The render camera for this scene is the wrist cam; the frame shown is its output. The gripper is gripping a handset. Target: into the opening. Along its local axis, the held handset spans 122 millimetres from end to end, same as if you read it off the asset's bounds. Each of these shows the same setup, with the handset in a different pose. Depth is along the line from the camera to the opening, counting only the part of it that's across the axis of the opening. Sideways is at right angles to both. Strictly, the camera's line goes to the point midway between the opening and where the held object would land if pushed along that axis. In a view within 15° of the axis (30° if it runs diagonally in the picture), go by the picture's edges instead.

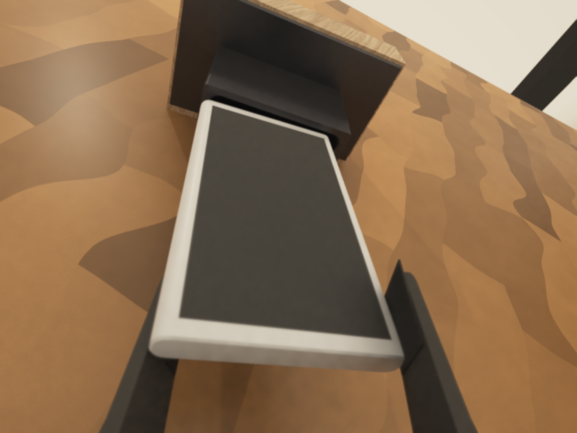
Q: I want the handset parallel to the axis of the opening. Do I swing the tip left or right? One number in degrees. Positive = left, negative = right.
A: -5
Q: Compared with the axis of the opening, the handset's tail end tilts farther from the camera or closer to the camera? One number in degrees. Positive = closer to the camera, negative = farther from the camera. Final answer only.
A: 3
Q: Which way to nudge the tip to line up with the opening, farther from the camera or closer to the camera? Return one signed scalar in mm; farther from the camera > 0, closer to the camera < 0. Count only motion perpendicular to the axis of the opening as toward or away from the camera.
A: 2.0
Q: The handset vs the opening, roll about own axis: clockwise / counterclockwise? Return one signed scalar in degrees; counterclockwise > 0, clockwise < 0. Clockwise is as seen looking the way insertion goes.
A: 0
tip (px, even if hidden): [267, 126]
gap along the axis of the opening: 2.7 mm

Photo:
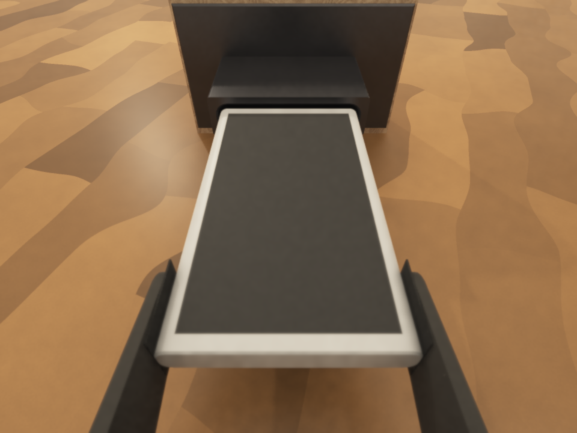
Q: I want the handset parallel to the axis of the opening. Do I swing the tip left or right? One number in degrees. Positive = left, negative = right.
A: 0
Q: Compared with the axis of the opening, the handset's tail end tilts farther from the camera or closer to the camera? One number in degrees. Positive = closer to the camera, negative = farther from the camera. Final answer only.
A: 0
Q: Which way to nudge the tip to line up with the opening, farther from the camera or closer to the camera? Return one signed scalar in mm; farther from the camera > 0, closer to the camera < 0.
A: 0.0
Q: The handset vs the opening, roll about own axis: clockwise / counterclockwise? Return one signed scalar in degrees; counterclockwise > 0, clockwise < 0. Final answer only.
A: 0
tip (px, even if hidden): [288, 117]
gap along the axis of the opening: 0.2 mm

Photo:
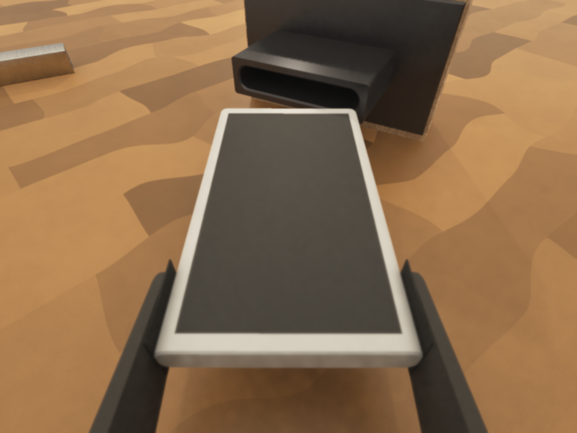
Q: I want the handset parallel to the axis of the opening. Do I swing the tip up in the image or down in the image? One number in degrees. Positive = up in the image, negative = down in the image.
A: -20
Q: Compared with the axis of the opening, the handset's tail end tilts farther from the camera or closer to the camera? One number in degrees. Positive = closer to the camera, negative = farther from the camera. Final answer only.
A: 19
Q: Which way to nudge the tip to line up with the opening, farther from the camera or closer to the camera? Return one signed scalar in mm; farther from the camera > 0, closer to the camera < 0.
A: 0.7
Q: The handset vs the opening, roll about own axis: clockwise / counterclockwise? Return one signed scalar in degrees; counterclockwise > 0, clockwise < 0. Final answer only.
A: 0
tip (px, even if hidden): [288, 117]
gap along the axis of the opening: 20.1 mm

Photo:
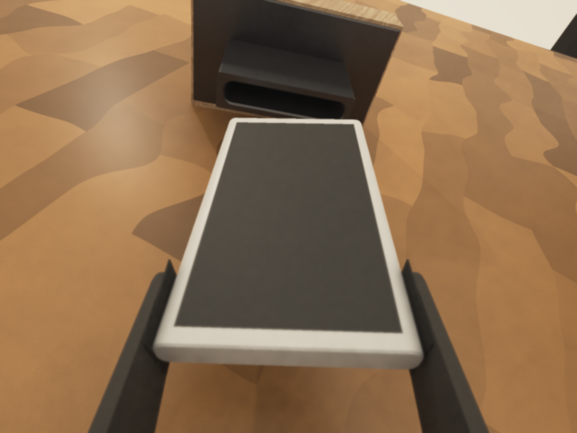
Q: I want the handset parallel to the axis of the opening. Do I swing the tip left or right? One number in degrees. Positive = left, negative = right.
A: 2
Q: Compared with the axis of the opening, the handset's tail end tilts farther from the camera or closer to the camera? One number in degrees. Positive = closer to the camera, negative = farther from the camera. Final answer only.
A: 3
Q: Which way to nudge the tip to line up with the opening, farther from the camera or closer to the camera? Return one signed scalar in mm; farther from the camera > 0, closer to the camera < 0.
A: 2.0
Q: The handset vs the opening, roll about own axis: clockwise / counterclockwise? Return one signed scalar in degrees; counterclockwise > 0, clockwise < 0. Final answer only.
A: 12
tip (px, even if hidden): [295, 127]
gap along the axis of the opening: 29.8 mm

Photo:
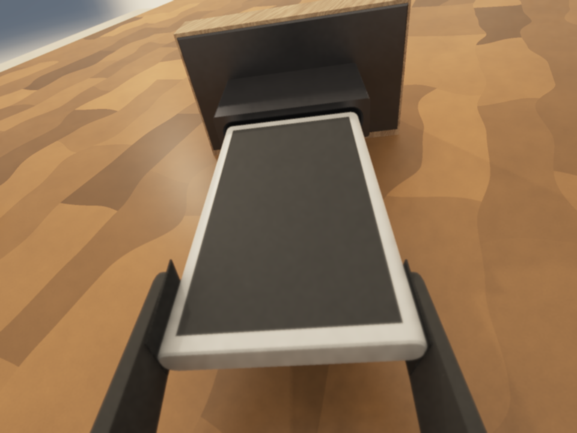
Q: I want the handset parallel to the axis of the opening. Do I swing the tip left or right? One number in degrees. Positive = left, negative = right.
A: 0
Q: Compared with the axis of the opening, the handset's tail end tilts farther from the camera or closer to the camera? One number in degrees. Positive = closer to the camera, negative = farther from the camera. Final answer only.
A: 0
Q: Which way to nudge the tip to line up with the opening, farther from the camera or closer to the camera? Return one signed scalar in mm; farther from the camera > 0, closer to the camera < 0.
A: -0.2
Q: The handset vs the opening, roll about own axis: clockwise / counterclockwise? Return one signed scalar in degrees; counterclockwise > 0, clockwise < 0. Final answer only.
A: 0
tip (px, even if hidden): [291, 127]
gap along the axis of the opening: 0.2 mm

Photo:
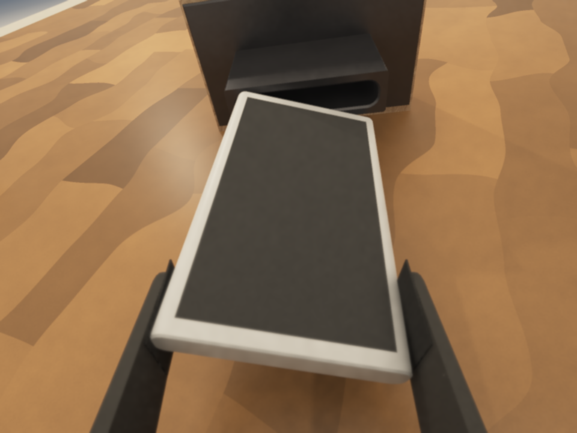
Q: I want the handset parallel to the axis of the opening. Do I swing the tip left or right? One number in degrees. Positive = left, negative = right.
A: 5
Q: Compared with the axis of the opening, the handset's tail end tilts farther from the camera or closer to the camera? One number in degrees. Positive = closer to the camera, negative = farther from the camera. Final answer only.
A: -1
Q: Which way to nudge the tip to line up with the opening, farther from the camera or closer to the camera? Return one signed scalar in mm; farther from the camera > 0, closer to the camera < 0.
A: -4.1
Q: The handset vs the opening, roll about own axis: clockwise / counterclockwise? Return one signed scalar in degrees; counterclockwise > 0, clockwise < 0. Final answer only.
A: -18
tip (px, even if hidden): [305, 113]
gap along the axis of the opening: 4.1 mm

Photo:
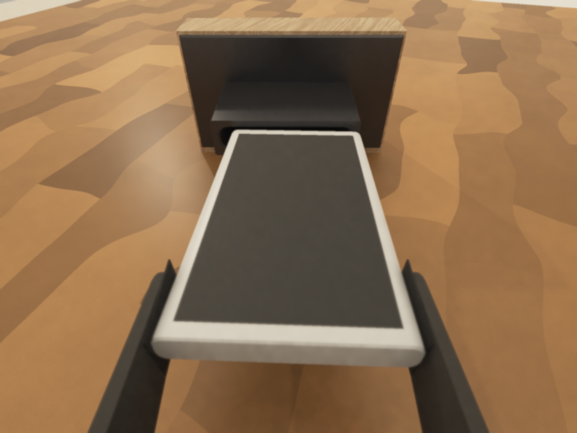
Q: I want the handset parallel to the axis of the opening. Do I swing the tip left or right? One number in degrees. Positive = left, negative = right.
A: 1
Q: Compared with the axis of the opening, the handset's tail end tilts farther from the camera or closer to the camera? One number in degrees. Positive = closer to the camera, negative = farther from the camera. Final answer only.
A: 5
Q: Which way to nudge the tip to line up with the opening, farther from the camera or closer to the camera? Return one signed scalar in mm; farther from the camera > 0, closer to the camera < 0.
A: 2.1
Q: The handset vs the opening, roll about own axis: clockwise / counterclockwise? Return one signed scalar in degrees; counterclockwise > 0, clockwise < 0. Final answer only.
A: 0
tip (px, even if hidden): [295, 139]
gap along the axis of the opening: 3.7 mm

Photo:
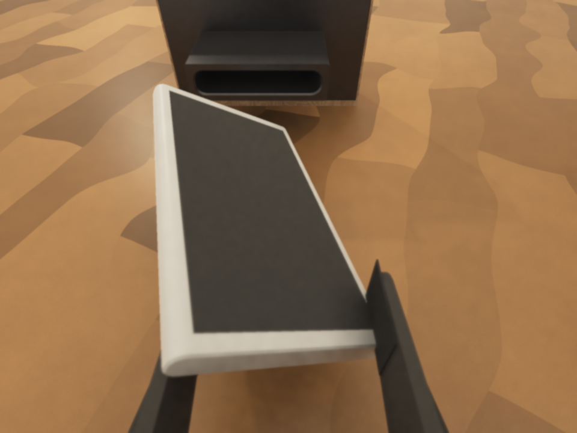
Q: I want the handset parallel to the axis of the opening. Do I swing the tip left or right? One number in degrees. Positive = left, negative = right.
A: -16
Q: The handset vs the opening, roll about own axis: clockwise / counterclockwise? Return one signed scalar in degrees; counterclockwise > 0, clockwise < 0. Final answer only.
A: -30
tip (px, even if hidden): [225, 115]
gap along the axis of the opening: 35.4 mm
